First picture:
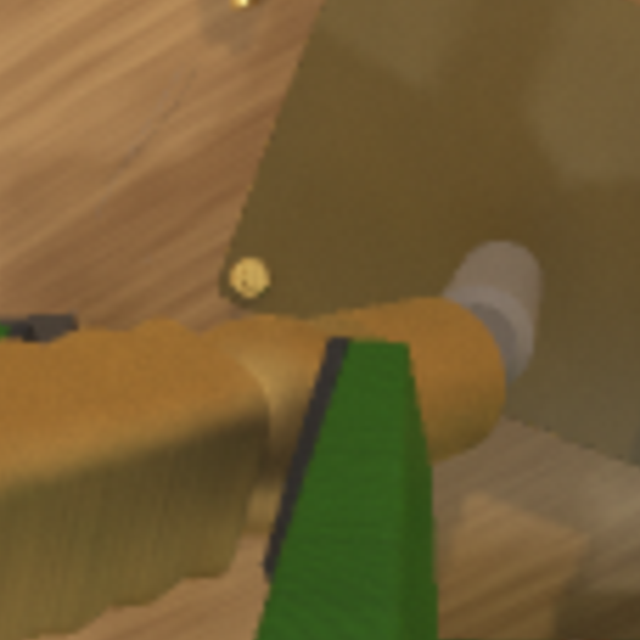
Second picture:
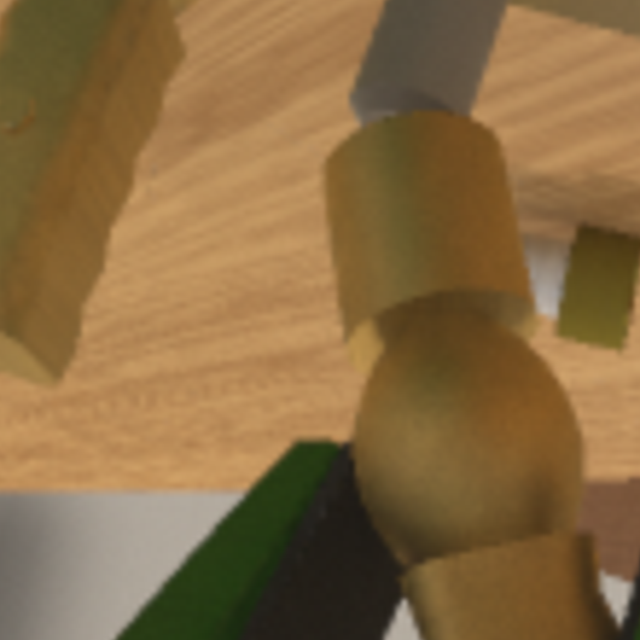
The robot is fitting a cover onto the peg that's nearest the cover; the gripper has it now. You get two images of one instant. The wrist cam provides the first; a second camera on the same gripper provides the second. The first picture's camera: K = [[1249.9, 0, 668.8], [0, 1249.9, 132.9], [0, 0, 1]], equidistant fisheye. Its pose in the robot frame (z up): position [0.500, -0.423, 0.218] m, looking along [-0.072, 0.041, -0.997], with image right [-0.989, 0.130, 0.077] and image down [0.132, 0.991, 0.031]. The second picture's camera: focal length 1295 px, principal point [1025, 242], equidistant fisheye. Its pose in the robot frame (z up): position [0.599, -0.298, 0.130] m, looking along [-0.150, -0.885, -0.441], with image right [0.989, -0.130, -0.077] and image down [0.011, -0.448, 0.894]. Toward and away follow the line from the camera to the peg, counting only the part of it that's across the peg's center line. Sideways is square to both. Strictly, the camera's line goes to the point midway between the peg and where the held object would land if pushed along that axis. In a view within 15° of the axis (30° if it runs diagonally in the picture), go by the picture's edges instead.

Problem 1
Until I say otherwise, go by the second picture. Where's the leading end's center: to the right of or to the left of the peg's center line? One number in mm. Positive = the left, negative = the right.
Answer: -2.2
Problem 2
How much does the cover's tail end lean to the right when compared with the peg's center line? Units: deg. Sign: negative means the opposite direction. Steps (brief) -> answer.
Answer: Leading end at [412, 165]
30 mm back along its center line: [465, 441]
If it were straight, that would be at [332, 450]
The difference has a component of 124.1 px to the right
At about 10.66 px/mm, that's 124.1 / 10.66 = 11.6 mm
Its tail end leans asin(11.6 / 30) = 23° that way, so its leading end points to the left
So: +23
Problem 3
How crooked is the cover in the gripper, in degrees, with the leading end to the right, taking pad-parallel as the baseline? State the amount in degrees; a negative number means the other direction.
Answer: -21
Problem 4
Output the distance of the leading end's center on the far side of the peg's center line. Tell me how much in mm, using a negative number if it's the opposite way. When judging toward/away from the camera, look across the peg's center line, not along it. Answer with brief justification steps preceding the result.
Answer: The second picture: leading end at [412, 165], peg at [401, 133]
The first picture: leading end at [436, 376], peg at [478, 342]
Let g be the gap along the axis, d the offset away from the second picture's camera, and s the offset to the right in the second picture
s ≈ 2.2 mm
In the second picture it looks 2.7 mm out along the axis: 0.9 g + 0.43 d = 2.7
In the first picture it looks 5.5 mm out along the axis: 0.21 g - 0.96 d - 0.2 s = 5.5
Solving: g = 5.4 mm, d = -5.0 mm
So: -5.0
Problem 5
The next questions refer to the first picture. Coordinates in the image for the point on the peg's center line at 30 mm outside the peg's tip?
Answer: [455, 402]
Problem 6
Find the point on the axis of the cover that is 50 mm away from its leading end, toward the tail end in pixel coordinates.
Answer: [130, 463]
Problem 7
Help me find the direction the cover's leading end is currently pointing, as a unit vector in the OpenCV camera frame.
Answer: [0.36, 0.01, 0.93]
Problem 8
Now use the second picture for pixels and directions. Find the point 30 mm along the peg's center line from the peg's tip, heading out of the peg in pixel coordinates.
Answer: [321, 402]
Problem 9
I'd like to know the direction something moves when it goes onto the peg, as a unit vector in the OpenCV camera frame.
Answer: [0.08, -0.89, 0.44]
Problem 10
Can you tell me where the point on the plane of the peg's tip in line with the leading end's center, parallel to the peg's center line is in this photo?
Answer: [426, 119]
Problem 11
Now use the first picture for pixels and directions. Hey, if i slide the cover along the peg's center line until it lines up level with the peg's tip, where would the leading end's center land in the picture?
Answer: [441, 366]
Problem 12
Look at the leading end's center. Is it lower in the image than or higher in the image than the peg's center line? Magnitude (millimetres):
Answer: lower, 3.1 mm
